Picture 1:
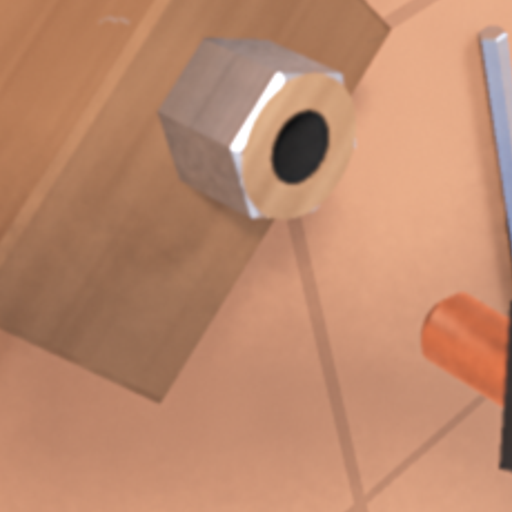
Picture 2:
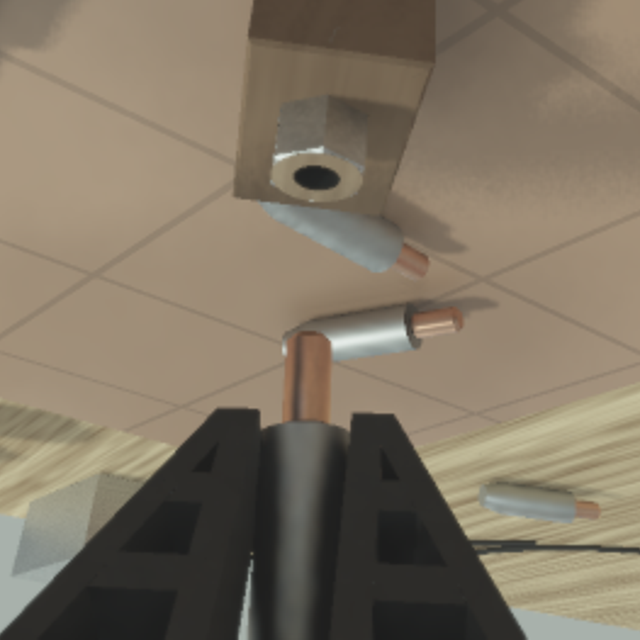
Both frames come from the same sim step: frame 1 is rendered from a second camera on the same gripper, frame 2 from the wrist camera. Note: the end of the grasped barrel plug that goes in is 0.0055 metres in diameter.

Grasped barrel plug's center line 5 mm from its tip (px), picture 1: (492, 354)
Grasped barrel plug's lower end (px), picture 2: (309, 336)
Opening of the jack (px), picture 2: (316, 178)
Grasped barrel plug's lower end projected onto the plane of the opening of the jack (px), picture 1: (265, 229)
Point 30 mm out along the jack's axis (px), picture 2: (293, 422)
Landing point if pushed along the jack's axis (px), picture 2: (321, 205)
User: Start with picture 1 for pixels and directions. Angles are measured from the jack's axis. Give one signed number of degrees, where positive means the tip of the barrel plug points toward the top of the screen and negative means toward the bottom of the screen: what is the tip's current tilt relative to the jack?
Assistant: 3
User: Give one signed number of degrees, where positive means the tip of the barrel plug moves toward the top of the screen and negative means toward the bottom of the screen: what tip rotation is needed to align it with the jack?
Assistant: -3
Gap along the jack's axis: 17.8 mm
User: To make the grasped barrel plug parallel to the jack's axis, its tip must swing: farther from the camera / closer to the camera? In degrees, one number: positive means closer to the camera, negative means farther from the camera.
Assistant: -3
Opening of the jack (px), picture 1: (300, 147)
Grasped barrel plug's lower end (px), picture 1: (439, 321)
